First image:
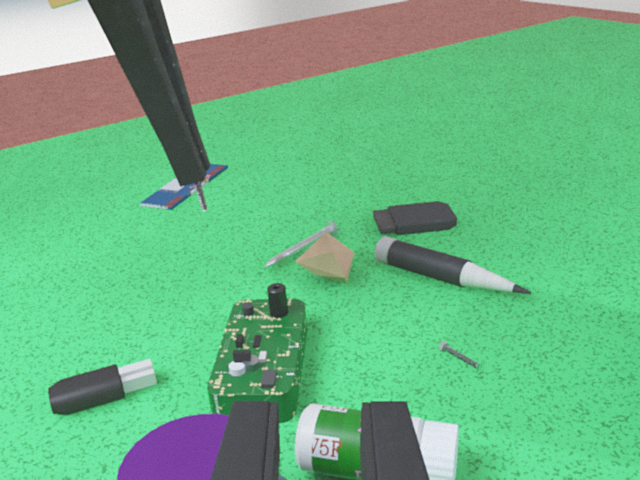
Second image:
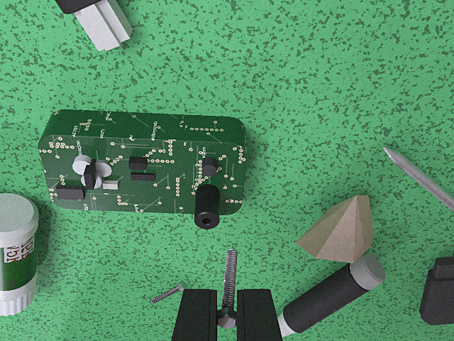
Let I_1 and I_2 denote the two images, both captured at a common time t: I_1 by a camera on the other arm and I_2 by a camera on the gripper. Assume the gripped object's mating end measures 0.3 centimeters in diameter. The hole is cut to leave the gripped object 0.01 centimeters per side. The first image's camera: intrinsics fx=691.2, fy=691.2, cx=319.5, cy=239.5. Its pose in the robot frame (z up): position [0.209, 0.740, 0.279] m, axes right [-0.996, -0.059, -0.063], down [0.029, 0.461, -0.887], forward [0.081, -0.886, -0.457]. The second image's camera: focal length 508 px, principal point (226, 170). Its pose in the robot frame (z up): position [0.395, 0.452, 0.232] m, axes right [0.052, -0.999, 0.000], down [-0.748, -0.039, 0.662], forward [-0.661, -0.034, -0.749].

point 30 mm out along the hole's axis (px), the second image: (203, 290)
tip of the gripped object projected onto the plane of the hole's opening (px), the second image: (231, 156)
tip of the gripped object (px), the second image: (232, 252)
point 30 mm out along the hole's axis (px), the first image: (270, 232)
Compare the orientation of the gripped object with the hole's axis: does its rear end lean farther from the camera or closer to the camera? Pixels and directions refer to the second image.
closer
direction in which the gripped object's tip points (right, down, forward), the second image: [0.06, -0.60, 0.80]
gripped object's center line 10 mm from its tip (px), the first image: (199, 190)
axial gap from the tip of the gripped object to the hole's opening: 39.7 mm
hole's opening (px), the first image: (276, 287)
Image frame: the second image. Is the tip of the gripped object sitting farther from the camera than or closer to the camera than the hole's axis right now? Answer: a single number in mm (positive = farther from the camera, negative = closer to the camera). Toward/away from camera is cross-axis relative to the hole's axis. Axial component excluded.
-31.2
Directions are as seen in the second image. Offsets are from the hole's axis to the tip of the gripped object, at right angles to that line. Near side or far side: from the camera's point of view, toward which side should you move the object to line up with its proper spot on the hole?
Far side
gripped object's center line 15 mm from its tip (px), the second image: (228, 297)
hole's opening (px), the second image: (206, 221)
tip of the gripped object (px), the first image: (204, 209)
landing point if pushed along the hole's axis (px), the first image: (215, 281)
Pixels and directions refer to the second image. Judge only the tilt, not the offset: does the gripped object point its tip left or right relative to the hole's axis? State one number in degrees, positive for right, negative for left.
+4
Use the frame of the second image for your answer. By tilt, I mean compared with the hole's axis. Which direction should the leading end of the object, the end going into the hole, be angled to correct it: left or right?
left
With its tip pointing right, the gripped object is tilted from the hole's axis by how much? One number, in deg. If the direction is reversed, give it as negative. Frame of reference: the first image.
+5
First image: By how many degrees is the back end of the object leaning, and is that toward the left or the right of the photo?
5°, toward the left.
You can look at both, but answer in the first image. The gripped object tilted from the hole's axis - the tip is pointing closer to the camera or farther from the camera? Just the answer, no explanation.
farther
